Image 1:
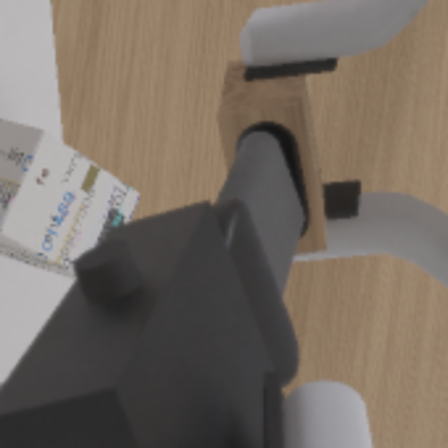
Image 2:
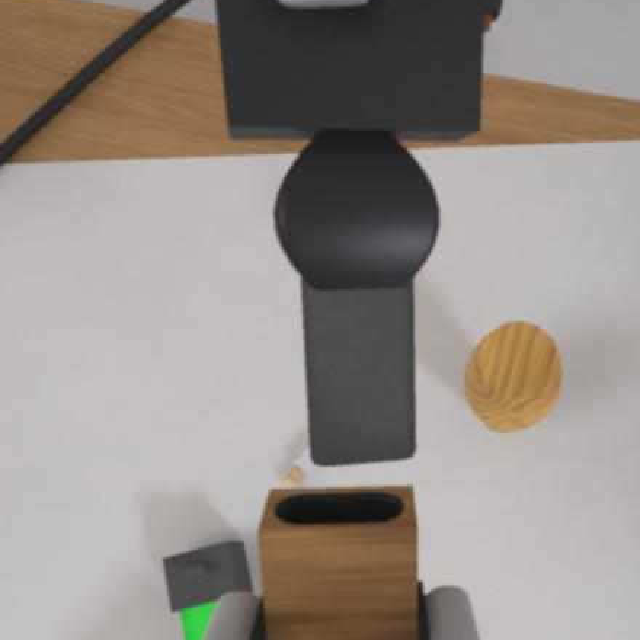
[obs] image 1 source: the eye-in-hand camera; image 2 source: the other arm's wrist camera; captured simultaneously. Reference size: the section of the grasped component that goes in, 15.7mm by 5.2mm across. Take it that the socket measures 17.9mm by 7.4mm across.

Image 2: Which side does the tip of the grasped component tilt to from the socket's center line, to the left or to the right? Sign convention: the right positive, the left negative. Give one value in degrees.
0

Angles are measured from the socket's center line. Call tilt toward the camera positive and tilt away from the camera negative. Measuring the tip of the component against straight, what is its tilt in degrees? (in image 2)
+8°

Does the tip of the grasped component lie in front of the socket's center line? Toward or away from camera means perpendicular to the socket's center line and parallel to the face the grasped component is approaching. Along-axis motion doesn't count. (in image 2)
Yes

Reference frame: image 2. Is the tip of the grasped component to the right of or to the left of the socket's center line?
Right

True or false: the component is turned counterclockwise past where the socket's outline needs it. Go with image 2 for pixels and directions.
True

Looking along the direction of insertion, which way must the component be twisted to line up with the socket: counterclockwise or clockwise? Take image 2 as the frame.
clockwise
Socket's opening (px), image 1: (272, 184)
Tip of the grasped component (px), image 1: (273, 181)
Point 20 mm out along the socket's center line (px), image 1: (270, 240)
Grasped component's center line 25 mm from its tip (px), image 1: (244, 262)
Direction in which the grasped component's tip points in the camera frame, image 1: [0.15, -0.27, 0.95]
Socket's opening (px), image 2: (339, 507)
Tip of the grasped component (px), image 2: (364, 458)
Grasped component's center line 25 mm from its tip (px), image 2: (358, 285)
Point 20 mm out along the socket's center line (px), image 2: (334, 384)
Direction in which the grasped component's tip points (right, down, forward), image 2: [0.02, 0.97, 0.24]
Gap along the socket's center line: 8.7 mm
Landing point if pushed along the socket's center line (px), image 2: (365, 509)
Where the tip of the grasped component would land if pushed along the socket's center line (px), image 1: (274, 159)

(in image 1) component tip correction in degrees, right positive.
-7

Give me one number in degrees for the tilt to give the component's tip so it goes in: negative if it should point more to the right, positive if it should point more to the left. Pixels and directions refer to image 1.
+7°
